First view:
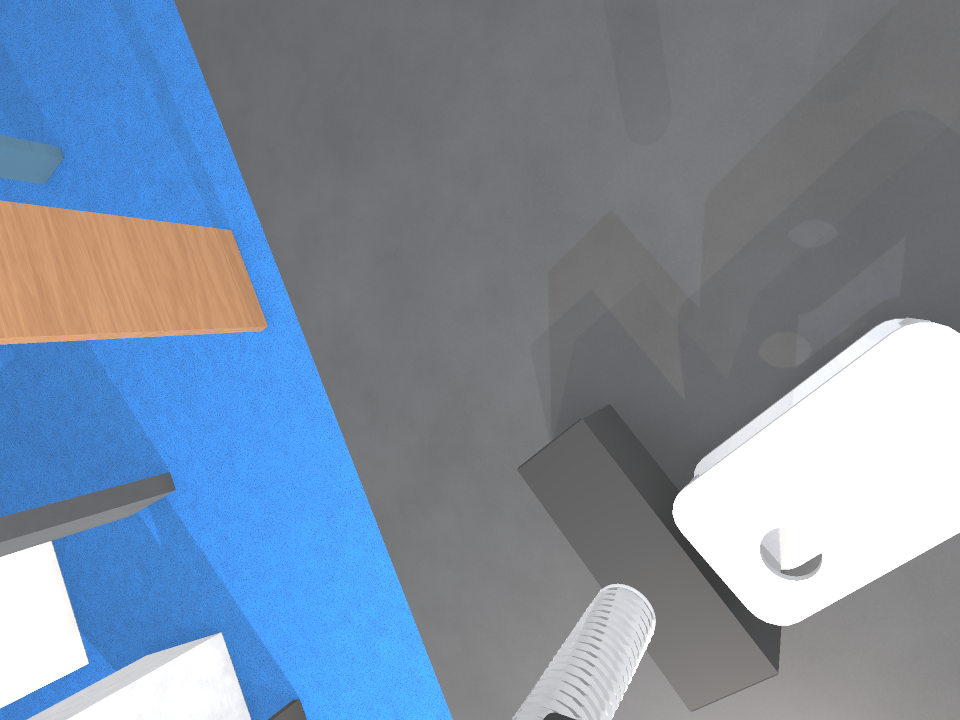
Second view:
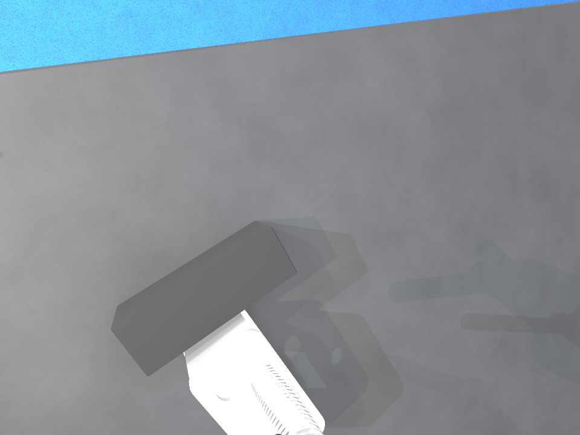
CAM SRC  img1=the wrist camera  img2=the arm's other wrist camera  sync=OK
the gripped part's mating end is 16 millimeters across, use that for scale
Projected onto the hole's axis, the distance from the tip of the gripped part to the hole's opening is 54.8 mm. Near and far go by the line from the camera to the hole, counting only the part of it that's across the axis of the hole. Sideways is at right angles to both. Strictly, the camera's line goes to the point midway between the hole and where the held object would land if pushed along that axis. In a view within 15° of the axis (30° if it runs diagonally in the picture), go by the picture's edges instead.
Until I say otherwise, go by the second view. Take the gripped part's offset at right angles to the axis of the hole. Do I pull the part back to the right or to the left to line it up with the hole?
left

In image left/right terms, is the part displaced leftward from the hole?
No

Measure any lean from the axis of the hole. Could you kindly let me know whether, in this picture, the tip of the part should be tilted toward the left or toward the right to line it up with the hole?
The tip should be tilted toward the left.

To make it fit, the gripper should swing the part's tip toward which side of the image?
Left

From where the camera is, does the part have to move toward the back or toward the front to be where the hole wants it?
back

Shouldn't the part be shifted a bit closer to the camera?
No

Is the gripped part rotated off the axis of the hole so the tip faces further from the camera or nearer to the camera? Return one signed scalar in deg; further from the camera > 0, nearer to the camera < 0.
5

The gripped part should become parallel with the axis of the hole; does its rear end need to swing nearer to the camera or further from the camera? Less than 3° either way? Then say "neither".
further
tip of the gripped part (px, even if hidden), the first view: (625, 611)
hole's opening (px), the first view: (790, 553)
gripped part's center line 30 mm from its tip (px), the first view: (581, 688)
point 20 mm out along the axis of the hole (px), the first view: (788, 581)
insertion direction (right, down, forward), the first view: [0.49, -0.09, 0.87]
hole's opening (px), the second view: (229, 387)
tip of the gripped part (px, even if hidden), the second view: (268, 378)
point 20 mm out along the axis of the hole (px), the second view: (237, 408)
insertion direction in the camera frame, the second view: [-0.37, -0.10, 0.92]
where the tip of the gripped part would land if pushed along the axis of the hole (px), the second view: (238, 328)
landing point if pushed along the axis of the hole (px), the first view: (669, 535)

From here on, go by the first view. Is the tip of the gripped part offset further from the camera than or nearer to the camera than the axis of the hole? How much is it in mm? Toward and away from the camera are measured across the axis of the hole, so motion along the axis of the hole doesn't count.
further, 9 mm

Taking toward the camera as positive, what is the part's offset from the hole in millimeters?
-9 mm
